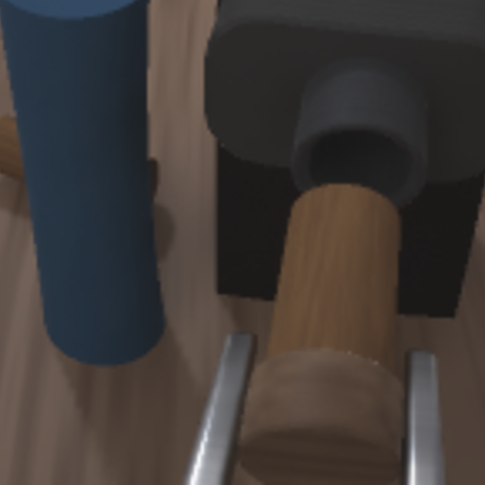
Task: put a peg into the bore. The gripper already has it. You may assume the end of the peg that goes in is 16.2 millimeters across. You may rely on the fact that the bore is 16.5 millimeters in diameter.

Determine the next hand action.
Shift the peg 1.2 mm to the right and 2.1 mm away from the viewer. Then guide it straight in.
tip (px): [345, 221]
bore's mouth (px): [358, 173]
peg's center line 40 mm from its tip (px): [320, 445]
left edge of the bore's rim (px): [306, 167]
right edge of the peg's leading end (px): [399, 226]
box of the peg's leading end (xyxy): [290, 183, 400, 256]
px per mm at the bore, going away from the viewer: 4.4
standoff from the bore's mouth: 13.4 mm
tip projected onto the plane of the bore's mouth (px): [351, 162]
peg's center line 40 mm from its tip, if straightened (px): [320, 445]
